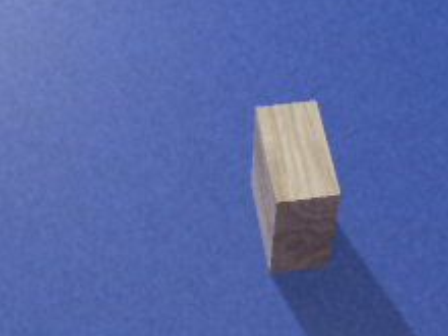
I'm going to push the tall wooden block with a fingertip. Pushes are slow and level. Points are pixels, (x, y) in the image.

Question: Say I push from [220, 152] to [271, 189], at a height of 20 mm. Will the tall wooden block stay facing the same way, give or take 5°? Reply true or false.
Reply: false
